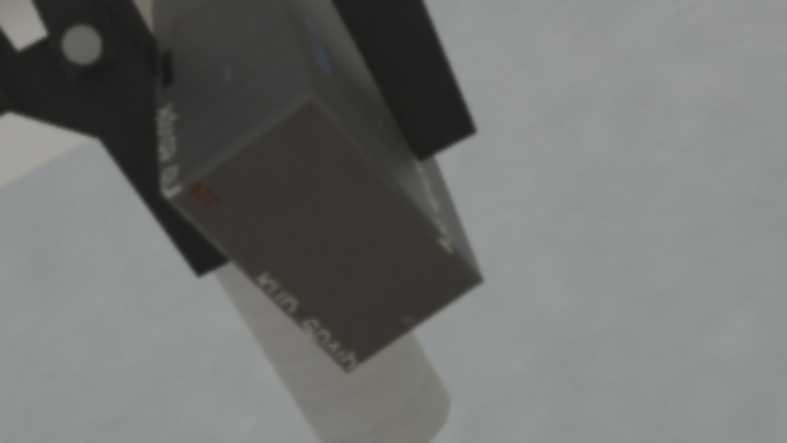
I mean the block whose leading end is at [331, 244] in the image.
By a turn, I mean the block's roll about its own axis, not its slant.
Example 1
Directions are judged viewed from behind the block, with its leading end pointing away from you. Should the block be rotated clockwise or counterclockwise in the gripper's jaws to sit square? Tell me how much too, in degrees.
8.7° counterclockwise
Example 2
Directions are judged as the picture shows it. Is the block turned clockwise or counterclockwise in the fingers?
counterclockwise
